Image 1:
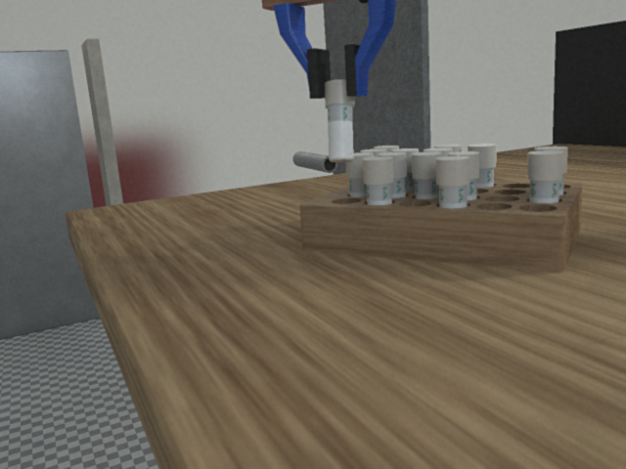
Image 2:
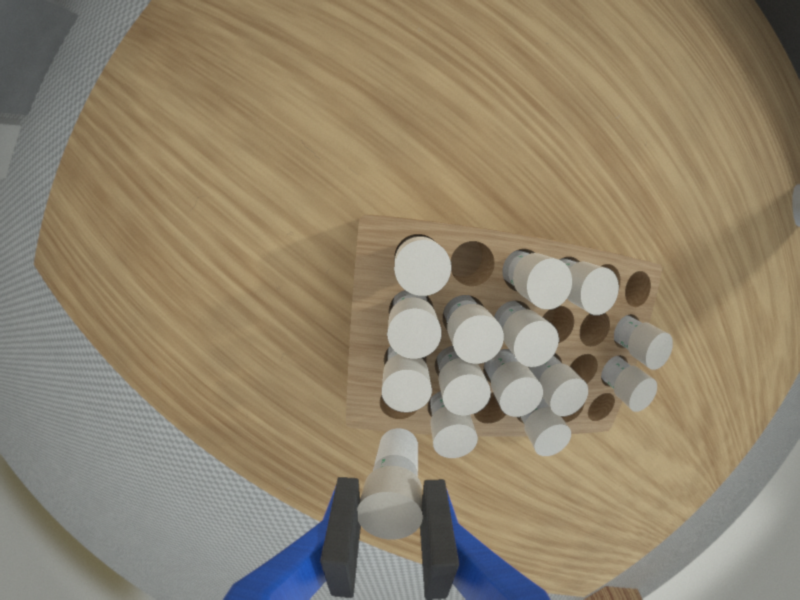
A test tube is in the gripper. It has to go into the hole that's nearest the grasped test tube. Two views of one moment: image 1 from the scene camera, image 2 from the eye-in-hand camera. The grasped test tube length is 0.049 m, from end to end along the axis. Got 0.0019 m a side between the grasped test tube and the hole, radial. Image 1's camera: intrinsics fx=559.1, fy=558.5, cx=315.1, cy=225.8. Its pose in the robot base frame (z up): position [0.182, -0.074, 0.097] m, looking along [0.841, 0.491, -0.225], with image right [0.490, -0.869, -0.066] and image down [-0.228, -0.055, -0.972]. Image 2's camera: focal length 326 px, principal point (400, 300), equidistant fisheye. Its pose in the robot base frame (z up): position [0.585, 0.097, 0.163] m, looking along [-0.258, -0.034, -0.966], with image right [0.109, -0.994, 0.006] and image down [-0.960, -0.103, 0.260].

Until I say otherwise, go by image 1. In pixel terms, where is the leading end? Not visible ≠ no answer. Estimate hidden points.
(341, 161)
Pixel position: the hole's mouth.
(346, 201)
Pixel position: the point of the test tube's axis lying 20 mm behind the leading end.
(340, 129)
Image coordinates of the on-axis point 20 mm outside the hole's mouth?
(344, 170)
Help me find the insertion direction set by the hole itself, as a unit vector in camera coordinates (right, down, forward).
[0.07, 0.97, 0.23]
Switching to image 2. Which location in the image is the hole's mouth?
(399, 403)
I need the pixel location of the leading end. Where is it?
(398, 444)
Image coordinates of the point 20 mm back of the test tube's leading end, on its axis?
(395, 467)
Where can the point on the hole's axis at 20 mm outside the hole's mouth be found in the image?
(399, 428)
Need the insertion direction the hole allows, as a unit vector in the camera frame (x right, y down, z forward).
[-0.01, -0.26, 0.97]
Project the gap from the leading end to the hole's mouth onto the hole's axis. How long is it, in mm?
26.4 mm
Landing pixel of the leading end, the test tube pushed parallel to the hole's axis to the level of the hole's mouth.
(398, 409)
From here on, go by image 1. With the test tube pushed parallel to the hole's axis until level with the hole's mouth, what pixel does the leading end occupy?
(343, 202)
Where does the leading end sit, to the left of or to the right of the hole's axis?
Left
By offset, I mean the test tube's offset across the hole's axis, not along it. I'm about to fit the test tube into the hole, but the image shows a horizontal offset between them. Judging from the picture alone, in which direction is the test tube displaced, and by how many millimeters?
Left, 1.7 mm.
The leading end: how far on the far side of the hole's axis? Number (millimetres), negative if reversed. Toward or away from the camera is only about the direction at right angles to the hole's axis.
-3.3
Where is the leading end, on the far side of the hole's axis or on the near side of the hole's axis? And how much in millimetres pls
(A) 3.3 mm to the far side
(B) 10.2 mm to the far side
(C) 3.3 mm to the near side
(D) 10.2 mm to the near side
C
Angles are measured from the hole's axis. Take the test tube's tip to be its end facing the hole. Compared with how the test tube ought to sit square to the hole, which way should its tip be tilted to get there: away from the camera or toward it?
Away from the camera
